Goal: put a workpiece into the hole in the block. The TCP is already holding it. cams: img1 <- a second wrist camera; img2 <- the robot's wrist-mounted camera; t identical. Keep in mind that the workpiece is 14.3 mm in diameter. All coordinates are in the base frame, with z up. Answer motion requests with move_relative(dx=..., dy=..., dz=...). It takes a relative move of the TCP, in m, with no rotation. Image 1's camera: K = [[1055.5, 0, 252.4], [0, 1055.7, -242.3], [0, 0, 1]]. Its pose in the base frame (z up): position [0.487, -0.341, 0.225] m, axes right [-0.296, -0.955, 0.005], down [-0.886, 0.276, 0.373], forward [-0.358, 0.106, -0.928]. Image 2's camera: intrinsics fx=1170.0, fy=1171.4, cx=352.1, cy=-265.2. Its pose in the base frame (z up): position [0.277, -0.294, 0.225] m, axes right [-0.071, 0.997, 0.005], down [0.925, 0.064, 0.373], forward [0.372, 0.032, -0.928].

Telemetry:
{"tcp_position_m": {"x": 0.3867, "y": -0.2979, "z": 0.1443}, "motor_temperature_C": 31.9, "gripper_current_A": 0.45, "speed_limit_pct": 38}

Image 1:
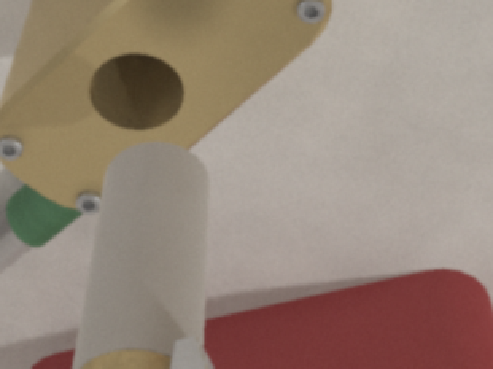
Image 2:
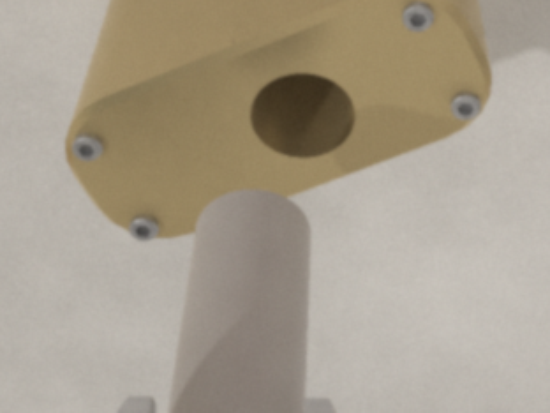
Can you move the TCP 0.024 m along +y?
move_relative(dx=0.0000, dy=0.0240, dz=0.0000)

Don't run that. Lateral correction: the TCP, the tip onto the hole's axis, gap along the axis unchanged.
move_relative(dx=-0.0007, dy=0.0053, dz=0.0000)
